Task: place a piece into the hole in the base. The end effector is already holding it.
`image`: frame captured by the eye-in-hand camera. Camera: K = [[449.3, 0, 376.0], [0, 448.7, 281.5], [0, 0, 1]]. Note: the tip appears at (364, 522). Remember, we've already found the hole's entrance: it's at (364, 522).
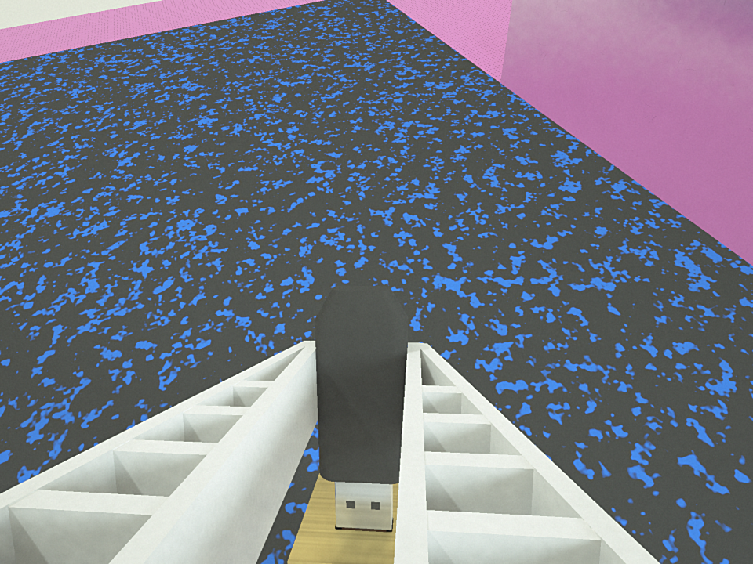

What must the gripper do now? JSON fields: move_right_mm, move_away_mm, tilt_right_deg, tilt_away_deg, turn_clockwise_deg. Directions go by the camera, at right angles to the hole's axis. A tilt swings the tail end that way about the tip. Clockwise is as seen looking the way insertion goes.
{"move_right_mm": 0.0, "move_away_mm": 0.0, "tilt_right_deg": 0, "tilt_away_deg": 0, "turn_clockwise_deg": 0}
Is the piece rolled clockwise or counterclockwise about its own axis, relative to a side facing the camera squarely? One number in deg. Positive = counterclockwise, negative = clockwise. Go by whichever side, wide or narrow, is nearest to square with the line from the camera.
-7
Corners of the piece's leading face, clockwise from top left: (339, 513), (392, 516), (391, 530), (335, 527)
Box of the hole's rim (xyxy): [334, 513, 393, 532]
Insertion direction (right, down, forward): [0.00, 0.99, 0.16]
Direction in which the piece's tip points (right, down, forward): [0.01, 0.99, 0.17]
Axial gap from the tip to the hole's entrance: 0.2 mm
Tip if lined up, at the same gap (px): (364, 522)
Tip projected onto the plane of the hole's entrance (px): (364, 522)
